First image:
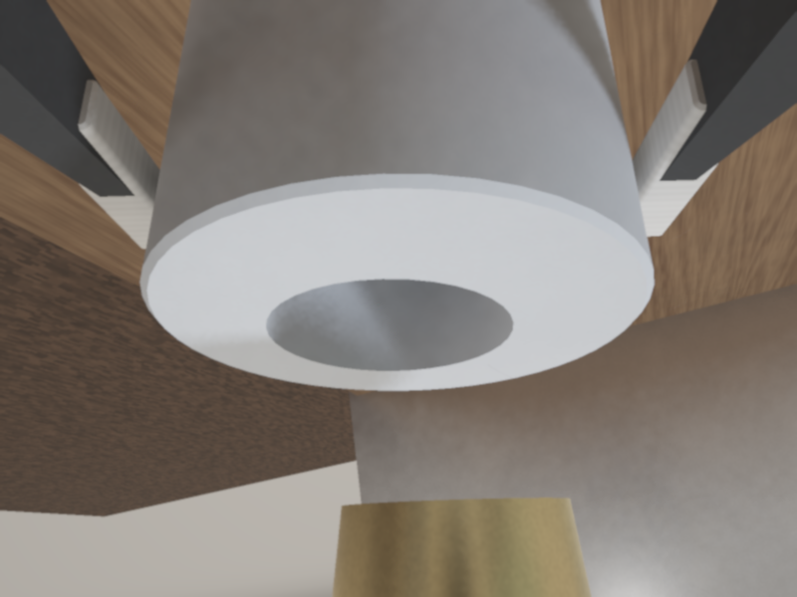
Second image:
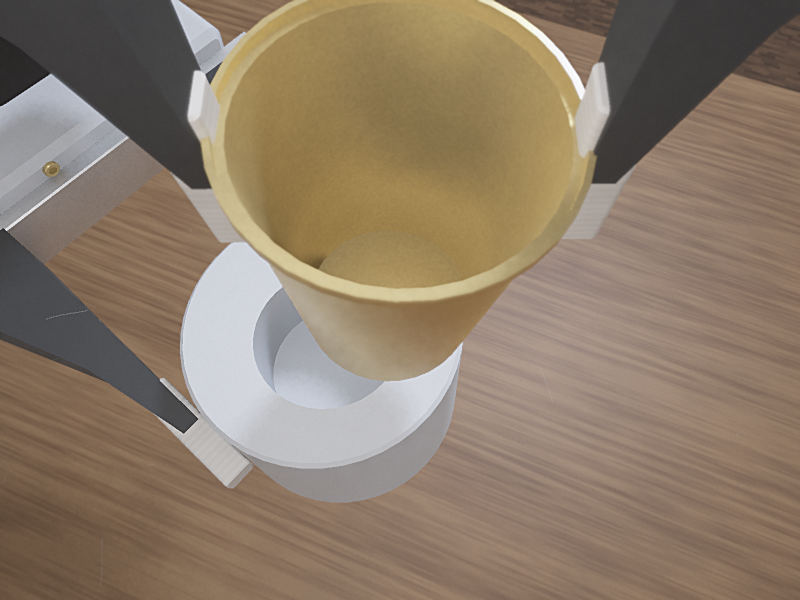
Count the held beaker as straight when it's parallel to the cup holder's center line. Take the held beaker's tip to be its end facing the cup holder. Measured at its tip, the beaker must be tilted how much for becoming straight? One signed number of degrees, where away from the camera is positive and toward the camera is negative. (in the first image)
+5°

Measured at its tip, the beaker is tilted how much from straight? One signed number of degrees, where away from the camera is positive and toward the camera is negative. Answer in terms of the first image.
-5°

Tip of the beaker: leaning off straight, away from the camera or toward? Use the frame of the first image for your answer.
Toward

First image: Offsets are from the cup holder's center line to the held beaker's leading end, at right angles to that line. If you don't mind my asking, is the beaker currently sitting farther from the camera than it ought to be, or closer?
farther

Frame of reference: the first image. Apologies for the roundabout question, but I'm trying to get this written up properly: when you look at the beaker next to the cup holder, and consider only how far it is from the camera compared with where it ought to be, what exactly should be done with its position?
Move it closer to the camera

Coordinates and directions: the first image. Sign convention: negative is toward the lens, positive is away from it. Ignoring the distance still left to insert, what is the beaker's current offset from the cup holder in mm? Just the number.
14.4

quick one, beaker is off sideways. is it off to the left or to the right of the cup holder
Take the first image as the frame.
to the right

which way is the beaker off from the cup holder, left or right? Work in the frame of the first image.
right

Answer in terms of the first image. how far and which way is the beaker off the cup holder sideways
9.7 mm right
